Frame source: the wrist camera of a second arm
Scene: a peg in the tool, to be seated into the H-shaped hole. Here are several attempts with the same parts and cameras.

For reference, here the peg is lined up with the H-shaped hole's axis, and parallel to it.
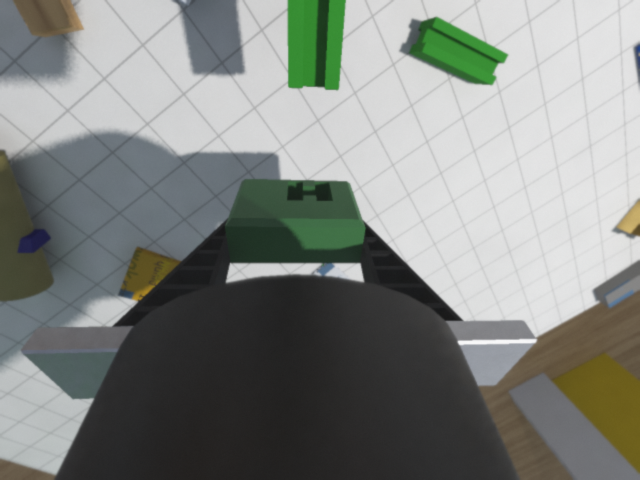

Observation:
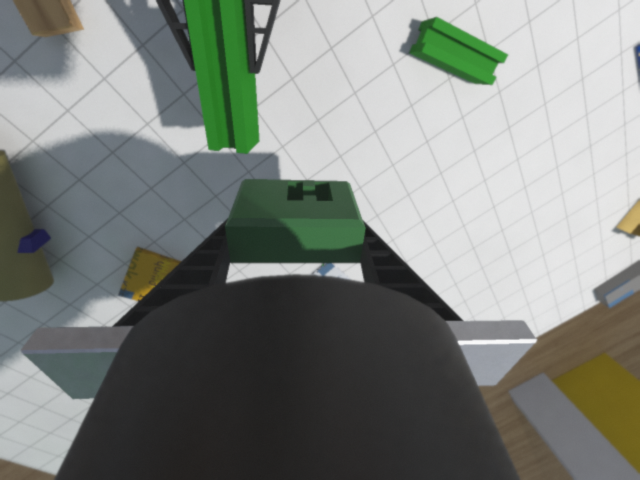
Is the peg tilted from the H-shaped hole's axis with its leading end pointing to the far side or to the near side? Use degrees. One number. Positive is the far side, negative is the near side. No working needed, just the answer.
0.0

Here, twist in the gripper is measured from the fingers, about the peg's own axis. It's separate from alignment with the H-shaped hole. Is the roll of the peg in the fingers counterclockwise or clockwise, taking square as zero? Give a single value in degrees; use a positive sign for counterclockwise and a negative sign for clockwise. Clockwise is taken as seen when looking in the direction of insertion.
-11.4

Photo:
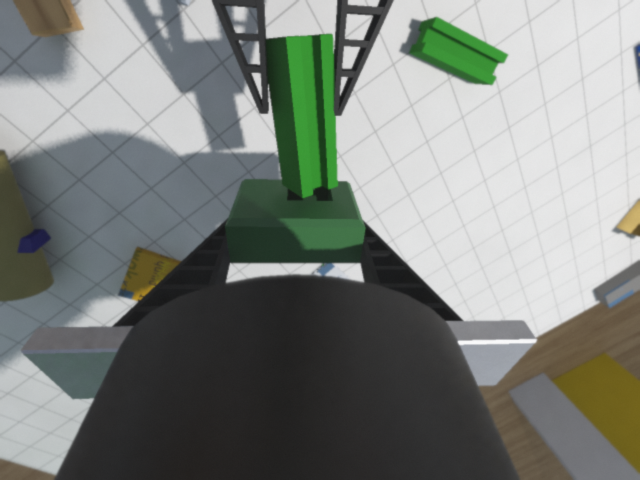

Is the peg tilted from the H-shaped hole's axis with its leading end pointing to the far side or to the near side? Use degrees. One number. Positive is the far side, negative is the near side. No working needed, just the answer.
-1.2

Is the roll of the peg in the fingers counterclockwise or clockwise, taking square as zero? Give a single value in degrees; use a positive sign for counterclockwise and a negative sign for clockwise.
28.2

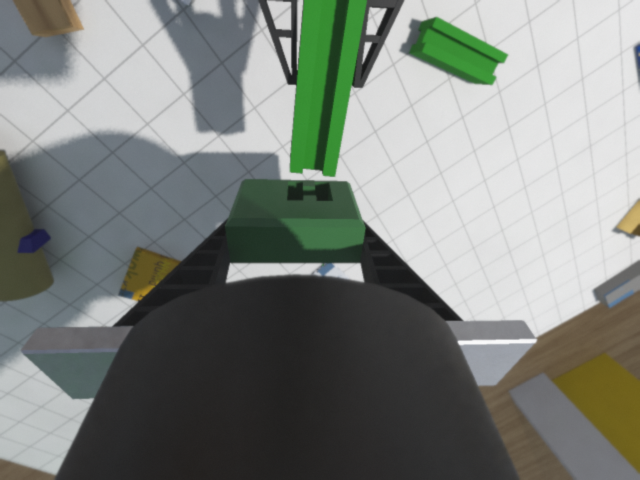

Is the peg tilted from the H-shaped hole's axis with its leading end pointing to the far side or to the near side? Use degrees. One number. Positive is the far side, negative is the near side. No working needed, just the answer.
0.3

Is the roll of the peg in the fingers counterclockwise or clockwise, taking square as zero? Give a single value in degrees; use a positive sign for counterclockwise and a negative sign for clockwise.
0.0

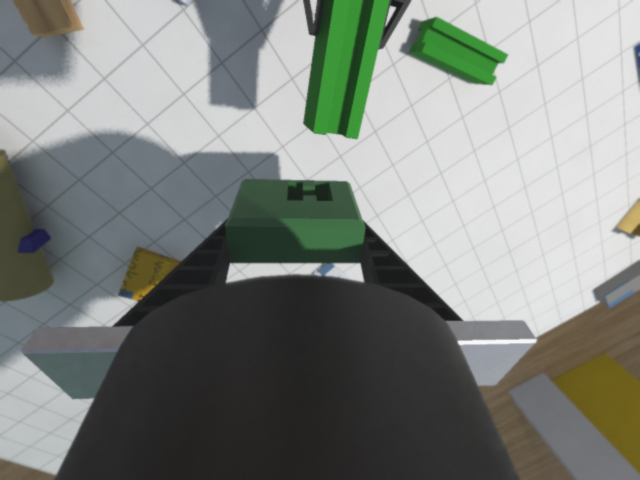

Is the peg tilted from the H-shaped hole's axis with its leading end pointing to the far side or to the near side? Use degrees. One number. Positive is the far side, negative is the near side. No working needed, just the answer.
-5.8

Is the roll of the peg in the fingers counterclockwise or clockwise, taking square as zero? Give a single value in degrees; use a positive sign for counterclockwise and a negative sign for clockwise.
11.1

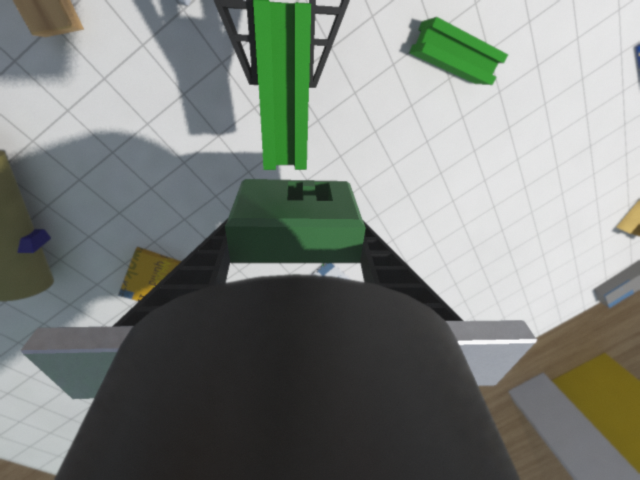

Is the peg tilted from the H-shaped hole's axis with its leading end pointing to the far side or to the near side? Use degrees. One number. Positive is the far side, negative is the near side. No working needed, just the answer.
0.0

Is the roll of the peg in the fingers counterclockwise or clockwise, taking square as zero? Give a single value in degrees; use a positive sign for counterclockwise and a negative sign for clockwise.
4.0

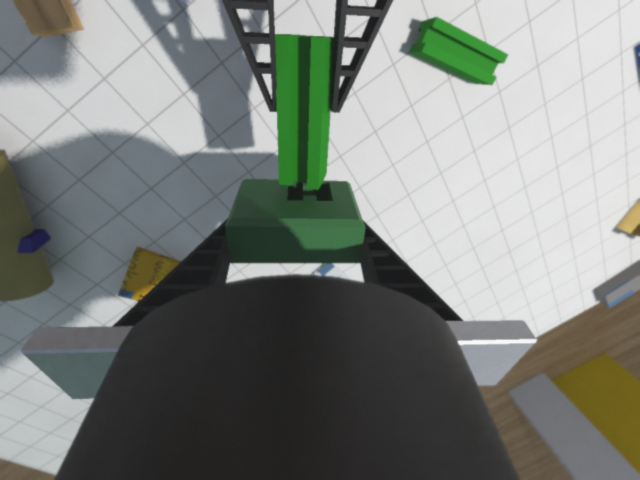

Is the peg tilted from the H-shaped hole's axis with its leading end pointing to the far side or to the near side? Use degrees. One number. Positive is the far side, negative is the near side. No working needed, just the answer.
0.0

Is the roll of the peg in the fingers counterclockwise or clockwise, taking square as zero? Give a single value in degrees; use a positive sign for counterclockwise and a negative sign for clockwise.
-20.2

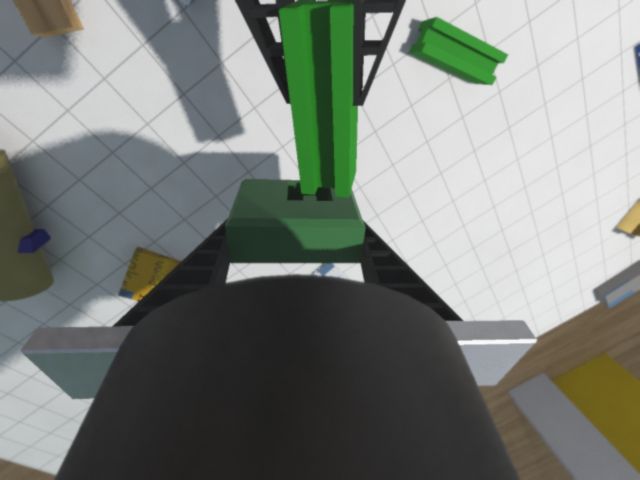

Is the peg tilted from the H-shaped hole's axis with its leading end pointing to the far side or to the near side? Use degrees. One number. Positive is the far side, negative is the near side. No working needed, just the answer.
9.3

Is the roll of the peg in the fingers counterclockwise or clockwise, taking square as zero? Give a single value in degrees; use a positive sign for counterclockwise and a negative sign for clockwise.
0.0
